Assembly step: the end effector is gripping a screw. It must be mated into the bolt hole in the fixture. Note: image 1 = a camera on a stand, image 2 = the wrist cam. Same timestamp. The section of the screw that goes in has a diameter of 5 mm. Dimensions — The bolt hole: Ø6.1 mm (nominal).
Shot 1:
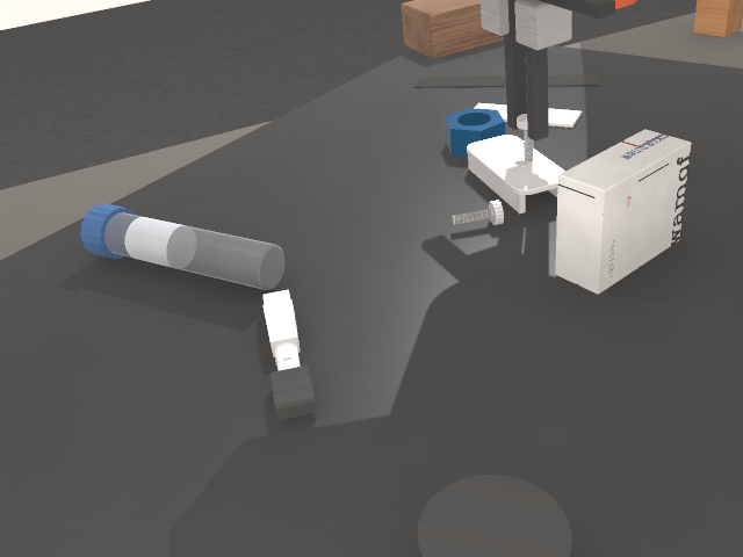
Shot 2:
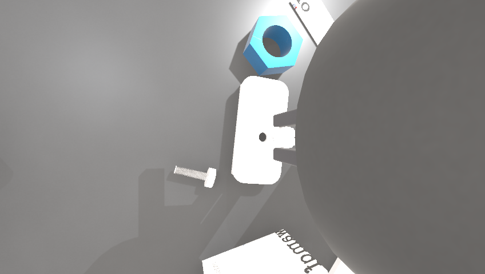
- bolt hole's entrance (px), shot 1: (521,162)
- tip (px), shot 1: (528,160)
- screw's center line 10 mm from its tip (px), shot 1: (528,142)
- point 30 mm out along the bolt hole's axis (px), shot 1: (521,109)
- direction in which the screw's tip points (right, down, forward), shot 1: [0.11, 0.82, 0.56]
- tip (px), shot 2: (270,136)
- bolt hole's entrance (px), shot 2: (263,137)
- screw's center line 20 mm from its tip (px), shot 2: (283,137)
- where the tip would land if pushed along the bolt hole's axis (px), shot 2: (270,136)
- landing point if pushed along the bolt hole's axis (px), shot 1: (528,160)
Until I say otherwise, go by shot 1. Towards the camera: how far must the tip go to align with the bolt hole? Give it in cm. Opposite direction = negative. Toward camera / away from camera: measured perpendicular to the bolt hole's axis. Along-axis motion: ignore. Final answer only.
0.28
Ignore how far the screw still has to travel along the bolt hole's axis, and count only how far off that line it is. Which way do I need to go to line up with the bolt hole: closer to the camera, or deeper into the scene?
Closer to the camera.
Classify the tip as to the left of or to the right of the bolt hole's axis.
right
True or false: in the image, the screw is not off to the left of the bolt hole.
True
